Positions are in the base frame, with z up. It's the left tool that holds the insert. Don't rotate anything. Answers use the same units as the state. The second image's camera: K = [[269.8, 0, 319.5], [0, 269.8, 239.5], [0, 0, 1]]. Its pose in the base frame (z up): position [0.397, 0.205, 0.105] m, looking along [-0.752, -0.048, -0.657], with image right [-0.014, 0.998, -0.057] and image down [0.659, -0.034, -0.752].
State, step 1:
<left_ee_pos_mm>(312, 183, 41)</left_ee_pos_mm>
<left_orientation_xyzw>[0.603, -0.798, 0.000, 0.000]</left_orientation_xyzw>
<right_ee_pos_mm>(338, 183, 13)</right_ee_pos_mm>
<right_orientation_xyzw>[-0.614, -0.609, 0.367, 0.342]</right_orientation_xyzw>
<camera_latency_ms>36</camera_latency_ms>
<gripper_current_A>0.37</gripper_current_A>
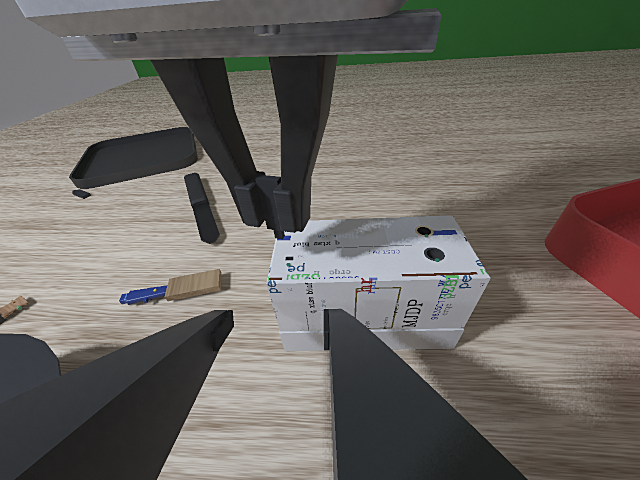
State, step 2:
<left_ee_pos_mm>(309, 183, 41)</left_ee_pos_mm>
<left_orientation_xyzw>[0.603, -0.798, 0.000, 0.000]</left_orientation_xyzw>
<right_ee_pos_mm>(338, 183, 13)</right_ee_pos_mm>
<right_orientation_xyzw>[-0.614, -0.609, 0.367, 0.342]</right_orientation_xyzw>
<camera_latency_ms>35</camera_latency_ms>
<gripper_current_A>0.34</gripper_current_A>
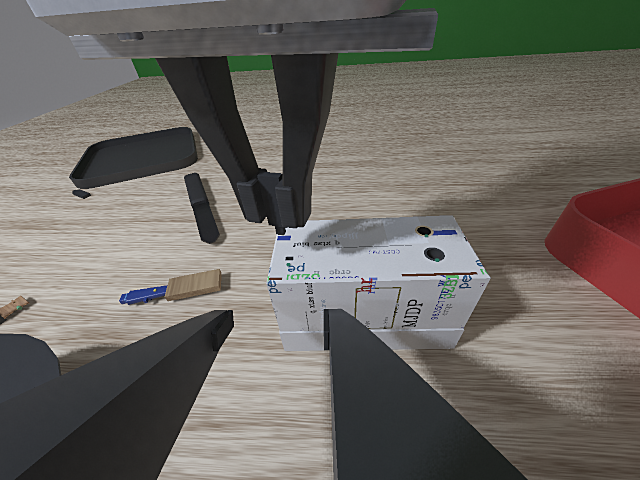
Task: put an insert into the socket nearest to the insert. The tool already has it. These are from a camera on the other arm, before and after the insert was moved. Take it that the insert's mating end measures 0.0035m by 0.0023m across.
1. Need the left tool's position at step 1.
(312, 183, 41)
